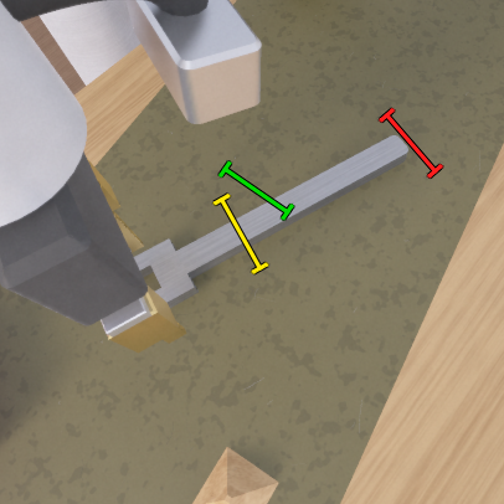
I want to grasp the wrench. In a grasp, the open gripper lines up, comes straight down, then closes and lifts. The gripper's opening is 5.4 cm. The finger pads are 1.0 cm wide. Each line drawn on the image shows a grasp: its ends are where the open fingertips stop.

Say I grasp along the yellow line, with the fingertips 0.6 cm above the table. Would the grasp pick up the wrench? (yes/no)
yes
